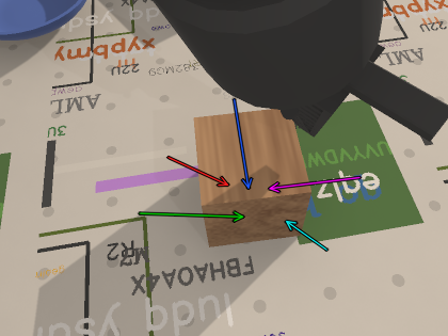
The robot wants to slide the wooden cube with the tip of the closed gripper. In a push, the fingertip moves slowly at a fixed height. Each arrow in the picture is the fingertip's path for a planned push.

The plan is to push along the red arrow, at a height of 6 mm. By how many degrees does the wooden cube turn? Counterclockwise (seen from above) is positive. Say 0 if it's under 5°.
-6
